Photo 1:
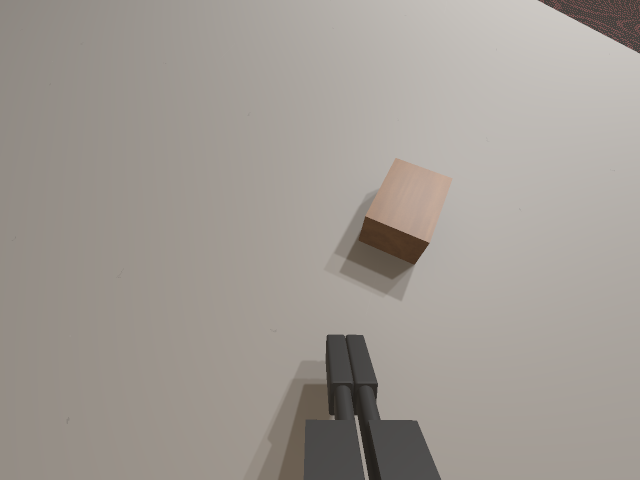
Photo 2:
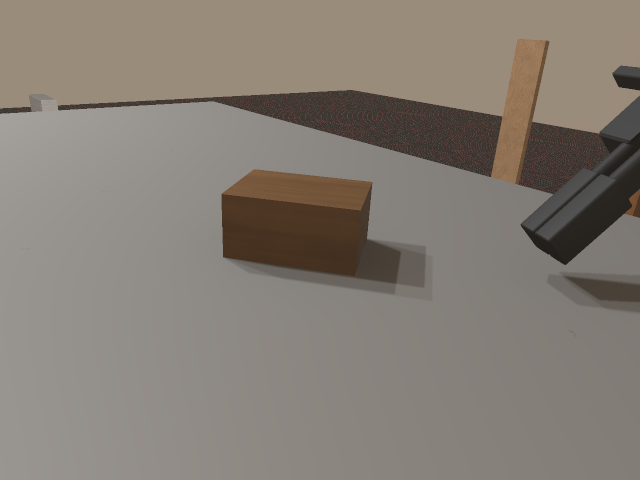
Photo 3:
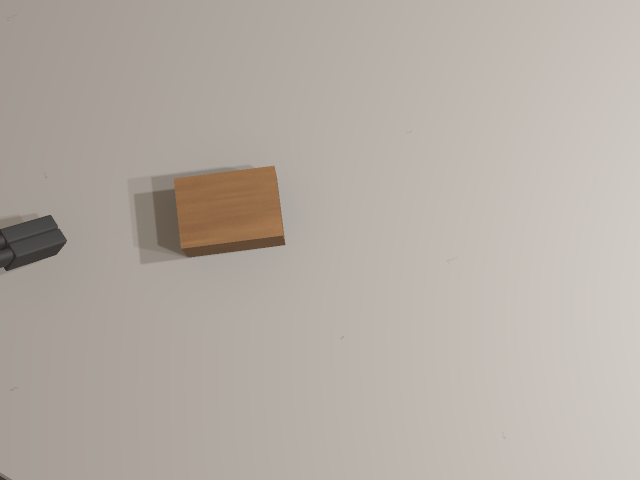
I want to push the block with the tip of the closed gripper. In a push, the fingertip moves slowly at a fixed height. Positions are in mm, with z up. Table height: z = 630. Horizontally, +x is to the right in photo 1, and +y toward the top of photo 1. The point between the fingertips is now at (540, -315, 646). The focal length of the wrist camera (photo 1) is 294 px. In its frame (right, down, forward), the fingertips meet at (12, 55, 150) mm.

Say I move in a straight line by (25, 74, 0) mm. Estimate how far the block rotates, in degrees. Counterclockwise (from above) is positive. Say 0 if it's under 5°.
-7
